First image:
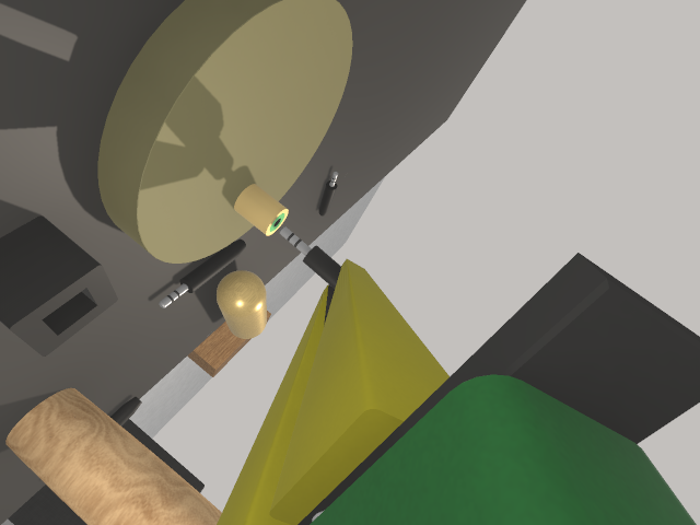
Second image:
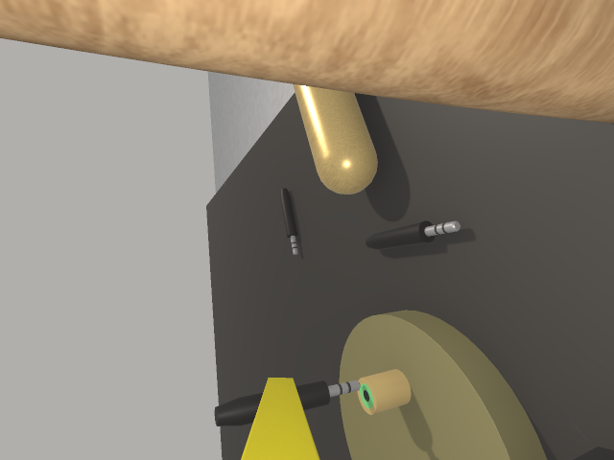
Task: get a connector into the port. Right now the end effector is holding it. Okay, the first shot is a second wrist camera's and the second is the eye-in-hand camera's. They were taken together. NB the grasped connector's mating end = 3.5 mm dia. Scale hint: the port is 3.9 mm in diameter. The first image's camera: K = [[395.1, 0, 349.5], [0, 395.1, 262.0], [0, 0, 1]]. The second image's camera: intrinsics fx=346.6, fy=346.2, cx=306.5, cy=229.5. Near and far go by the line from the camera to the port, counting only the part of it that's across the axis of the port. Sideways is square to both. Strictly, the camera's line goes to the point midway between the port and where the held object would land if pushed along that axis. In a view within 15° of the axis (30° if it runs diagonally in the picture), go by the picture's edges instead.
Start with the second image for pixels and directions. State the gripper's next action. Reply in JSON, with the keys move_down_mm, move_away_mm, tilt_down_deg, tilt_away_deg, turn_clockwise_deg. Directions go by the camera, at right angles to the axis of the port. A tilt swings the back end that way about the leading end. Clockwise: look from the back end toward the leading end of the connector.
{"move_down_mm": 4.1, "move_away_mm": -0.3, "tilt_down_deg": 2, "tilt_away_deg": 2, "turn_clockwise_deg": 0}
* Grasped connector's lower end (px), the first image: (281, 229)
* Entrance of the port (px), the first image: (277, 222)
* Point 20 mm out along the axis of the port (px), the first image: (320, 256)
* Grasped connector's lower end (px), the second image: (358, 385)
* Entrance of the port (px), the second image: (366, 395)
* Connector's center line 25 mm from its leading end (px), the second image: (295, 399)
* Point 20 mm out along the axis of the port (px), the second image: (316, 410)
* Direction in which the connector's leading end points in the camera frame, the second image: [0.91, 0.00, 0.42]
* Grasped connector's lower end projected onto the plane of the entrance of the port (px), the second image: (362, 384)
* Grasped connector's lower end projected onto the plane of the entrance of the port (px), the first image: (278, 226)
